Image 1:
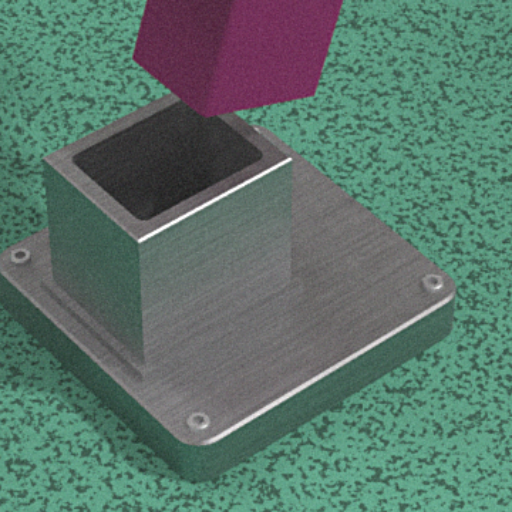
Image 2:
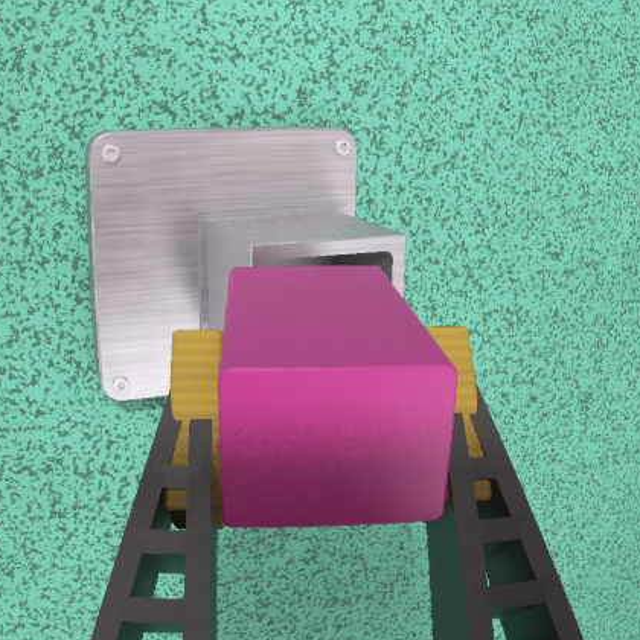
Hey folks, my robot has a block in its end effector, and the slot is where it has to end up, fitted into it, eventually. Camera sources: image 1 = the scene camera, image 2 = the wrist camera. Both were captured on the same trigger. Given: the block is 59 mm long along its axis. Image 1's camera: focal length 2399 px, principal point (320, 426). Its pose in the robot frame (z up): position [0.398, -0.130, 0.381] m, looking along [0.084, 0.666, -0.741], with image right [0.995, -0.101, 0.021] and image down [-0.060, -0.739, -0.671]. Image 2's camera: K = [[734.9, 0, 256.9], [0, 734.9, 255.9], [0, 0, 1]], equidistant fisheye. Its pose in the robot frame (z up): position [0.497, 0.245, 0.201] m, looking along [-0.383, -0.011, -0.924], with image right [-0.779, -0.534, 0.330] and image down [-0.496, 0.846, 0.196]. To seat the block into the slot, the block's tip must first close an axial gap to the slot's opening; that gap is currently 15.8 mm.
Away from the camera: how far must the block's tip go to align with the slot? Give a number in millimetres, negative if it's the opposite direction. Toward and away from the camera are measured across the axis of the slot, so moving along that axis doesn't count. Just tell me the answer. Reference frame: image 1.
-6
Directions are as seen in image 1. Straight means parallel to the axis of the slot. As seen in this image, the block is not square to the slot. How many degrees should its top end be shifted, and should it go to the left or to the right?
15 degrees, to the left
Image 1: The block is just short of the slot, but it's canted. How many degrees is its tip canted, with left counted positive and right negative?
+15°
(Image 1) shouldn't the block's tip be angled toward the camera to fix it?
no
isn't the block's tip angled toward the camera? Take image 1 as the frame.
yes
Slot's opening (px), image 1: (167, 157)
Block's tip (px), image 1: (223, 77)
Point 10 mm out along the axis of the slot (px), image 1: (166, 120)
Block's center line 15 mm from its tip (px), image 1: (241, 12)
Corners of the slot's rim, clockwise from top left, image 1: (67, 158), (191, 94), (267, 156), (142, 223)
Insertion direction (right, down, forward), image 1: [-0.02, 0.67, 0.74]
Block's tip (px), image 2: (305, 322)
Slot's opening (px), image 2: (331, 307)
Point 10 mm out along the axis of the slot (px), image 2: (349, 319)
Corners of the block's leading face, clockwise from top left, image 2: (229, 266), (382, 265), (377, 375), (230, 377)
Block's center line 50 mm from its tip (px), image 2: (331, 425)
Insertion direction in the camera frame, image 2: [-0.33, -0.20, 0.92]
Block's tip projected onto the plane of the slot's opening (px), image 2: (278, 303)
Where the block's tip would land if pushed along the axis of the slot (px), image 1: (224, 136)
